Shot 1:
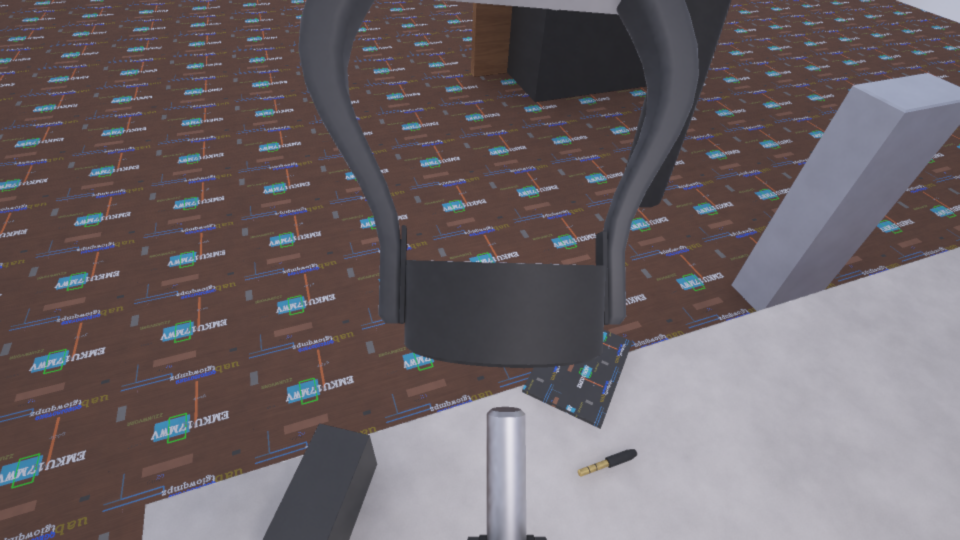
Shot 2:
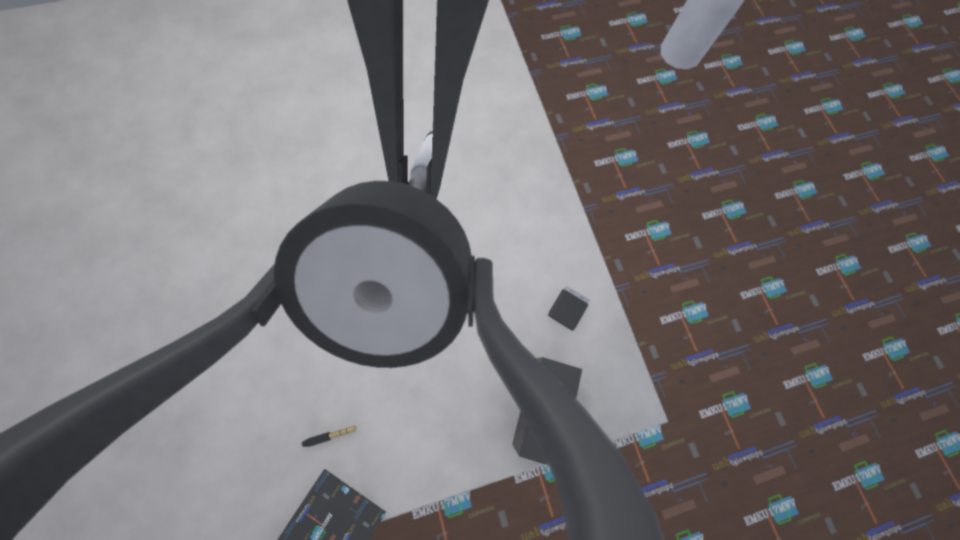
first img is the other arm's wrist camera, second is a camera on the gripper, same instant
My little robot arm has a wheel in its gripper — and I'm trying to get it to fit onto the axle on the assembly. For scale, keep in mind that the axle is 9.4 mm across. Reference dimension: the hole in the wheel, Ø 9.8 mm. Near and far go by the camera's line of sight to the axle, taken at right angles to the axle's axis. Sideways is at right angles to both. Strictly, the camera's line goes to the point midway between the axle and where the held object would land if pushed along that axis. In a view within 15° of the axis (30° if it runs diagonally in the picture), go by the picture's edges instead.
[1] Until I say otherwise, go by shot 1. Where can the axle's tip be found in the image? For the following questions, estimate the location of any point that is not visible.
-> [505, 409]
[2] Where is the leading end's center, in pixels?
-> [502, 347]
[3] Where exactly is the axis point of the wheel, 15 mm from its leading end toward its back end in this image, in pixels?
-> [504, 286]
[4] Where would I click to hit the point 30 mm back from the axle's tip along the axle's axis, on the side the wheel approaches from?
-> [505, 286]
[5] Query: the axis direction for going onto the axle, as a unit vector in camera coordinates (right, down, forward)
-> [0.00, 0.99, -0.10]
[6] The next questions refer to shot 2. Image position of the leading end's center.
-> [392, 259]
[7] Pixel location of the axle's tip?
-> [400, 235]
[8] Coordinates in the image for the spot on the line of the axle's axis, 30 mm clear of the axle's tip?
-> [378, 292]
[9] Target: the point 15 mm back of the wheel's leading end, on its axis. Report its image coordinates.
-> [379, 285]
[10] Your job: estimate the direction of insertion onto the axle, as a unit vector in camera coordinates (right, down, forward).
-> [0.00, -0.60, 0.80]
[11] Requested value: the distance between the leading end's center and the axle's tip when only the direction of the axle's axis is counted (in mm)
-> 15.0
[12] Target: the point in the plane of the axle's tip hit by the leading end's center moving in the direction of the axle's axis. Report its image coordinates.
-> [402, 234]
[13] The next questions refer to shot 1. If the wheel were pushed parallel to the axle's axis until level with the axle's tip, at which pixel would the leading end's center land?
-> [503, 409]
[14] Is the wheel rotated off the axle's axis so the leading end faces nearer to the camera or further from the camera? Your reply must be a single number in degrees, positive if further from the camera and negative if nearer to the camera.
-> 7
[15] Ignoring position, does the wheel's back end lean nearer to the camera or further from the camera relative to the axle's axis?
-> Nearer
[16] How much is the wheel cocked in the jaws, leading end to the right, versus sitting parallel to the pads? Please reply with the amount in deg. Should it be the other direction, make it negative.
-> -1
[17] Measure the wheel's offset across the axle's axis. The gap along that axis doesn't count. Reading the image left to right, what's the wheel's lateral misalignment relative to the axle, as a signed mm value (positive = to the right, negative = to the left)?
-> -0.7 mm
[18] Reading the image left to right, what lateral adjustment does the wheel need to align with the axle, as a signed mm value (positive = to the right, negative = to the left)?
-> +0.7 mm
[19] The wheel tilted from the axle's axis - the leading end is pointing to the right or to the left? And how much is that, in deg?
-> 2° left
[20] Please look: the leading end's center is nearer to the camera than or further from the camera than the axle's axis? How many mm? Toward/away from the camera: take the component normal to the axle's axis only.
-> 0.5 mm nearer
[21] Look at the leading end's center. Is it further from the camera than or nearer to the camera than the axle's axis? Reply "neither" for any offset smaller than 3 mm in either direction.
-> neither
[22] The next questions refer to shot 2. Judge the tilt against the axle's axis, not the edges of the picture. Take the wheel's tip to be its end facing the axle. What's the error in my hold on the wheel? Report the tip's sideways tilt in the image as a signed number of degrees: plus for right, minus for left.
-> 4°
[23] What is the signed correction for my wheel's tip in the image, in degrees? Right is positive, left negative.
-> -4°
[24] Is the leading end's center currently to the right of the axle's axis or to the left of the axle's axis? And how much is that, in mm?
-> 0.6 mm right
